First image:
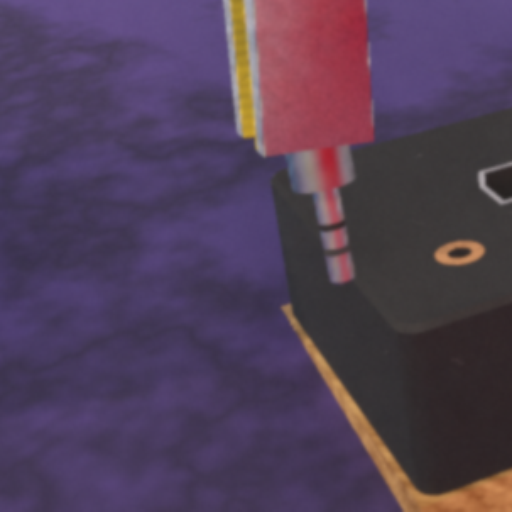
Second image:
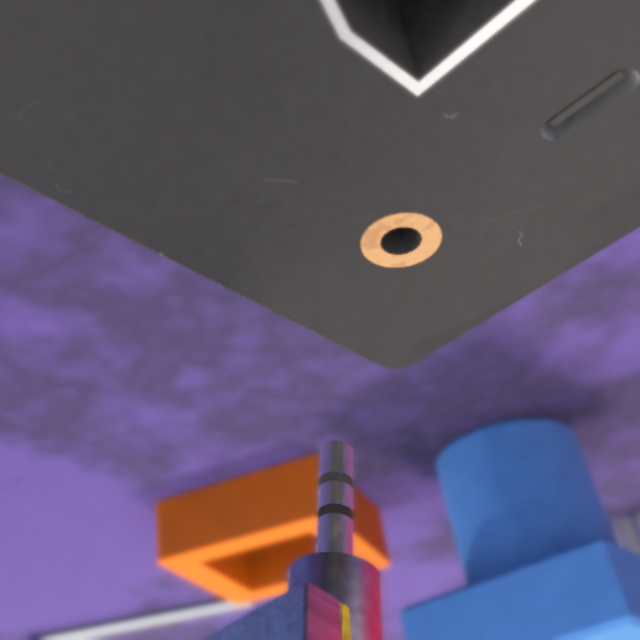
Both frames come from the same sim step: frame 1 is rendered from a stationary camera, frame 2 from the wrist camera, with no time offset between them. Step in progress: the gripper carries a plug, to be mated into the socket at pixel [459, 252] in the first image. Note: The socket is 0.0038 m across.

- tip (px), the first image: (343, 281)
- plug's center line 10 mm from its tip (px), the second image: (335, 535)
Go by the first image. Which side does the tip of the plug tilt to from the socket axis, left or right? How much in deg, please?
2.9° right
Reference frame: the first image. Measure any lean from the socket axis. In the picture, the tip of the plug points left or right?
right
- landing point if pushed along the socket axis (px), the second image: (329, 386)
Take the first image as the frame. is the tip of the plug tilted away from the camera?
no
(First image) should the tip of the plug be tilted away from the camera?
yes
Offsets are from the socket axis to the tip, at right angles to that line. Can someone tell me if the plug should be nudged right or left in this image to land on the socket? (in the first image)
It should be nudged right.
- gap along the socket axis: 7.3 mm
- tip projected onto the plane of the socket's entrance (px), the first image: (350, 328)
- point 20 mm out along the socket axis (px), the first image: (444, 129)
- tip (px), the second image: (336, 446)
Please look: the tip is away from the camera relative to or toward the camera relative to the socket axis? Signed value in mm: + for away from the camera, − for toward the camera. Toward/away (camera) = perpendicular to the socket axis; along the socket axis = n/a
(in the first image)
-17.7
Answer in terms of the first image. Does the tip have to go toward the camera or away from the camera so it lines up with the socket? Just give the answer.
away
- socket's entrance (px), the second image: (401, 240)
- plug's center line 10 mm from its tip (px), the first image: (329, 211)
